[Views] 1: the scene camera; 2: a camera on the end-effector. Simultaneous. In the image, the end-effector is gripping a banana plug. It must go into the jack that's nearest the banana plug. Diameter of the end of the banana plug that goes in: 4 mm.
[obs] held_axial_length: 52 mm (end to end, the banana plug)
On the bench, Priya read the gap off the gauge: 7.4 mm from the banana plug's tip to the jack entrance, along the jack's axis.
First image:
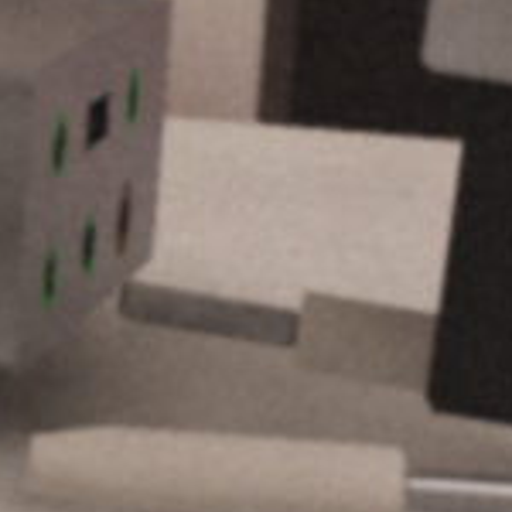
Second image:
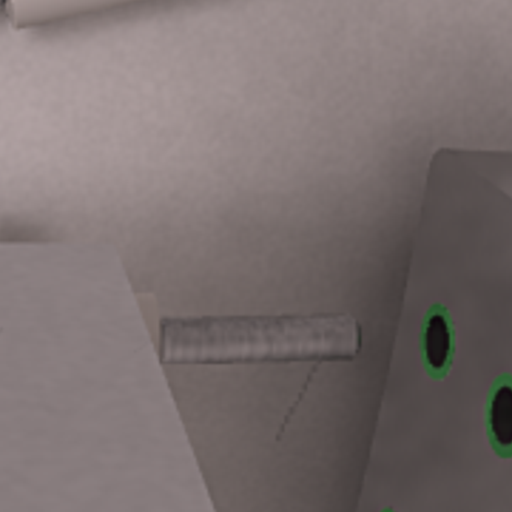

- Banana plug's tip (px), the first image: (120, 298)
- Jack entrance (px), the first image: (49, 277)
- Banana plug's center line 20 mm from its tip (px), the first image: (319, 333)
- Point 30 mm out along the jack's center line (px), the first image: (346, 314)
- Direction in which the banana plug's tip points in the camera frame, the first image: [-0.96, -0.14, 0.23]
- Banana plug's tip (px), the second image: (356, 336)
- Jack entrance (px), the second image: (437, 341)
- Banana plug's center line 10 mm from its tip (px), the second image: (245, 339)
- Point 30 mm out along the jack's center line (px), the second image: (104, 342)
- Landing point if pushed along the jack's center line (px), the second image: (431, 336)
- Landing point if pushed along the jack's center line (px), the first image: (48, 289)
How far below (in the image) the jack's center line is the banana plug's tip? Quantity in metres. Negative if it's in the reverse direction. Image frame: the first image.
0.001
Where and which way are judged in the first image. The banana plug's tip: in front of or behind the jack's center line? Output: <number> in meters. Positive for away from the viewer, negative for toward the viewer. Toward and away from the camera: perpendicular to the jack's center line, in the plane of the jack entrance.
0.000
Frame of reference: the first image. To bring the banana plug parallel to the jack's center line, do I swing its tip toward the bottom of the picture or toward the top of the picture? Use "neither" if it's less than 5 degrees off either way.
neither
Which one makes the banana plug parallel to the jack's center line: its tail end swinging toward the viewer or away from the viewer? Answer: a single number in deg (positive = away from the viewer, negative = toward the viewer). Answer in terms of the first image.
-4
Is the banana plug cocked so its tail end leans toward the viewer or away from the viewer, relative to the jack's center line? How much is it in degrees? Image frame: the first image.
4 degrees away
